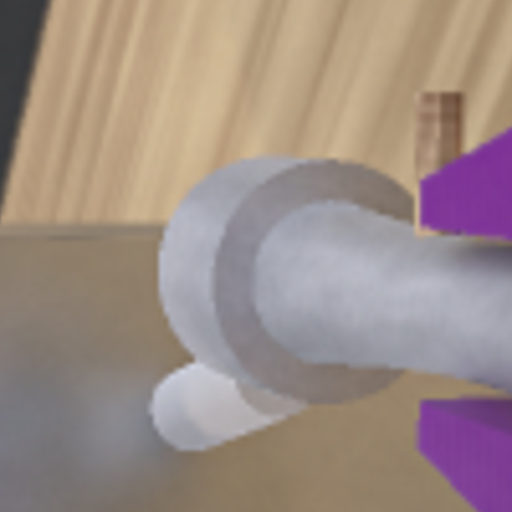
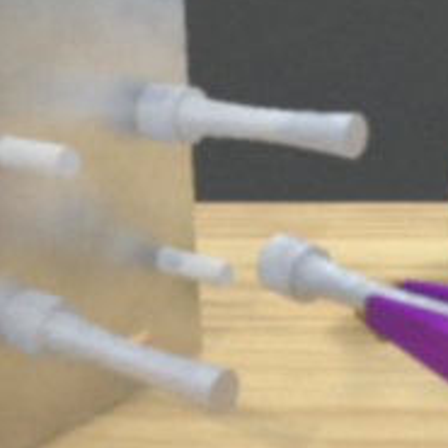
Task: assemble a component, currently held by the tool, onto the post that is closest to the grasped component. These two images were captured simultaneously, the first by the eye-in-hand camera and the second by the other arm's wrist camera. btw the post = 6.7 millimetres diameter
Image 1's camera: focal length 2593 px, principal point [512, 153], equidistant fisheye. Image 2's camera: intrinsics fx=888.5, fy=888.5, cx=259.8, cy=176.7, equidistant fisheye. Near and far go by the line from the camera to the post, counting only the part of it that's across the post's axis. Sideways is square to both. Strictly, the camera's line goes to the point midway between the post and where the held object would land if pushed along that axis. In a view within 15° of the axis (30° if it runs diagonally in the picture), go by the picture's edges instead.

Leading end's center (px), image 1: [267, 270]
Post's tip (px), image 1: [277, 371]
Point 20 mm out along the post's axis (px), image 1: [371, 328]
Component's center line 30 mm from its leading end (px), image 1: [430, 301]
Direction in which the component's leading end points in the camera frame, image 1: [-0.39, -0.02, 0.92]
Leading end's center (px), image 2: [277, 262]
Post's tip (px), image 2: [226, 275]
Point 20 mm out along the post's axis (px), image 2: [286, 290]
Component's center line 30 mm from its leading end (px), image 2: [359, 293]
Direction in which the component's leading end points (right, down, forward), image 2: [-0.64, -0.18, 0.75]
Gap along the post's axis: 0.0136 m
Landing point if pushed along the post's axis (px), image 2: [237, 253]
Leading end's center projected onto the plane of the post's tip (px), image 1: [210, 303]

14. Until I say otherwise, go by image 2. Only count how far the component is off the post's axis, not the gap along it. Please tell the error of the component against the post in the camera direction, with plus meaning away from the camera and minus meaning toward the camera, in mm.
+2.4 mm

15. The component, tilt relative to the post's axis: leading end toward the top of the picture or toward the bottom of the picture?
Up

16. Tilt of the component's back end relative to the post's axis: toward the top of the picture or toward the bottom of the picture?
Down

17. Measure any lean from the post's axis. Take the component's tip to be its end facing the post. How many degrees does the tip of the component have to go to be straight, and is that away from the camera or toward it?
12°, toward the camera

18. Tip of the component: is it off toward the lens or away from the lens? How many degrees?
Away from the lens, 12°

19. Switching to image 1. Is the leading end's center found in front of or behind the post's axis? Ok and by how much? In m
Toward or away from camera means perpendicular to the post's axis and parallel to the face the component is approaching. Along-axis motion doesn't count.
In front, 0.0022 m

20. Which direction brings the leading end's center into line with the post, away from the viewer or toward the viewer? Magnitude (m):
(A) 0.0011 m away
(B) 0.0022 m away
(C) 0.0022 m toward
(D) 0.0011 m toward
B

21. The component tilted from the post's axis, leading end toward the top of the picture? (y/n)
Yes

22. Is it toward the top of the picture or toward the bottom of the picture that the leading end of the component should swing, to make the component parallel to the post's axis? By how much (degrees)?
Down, 12°
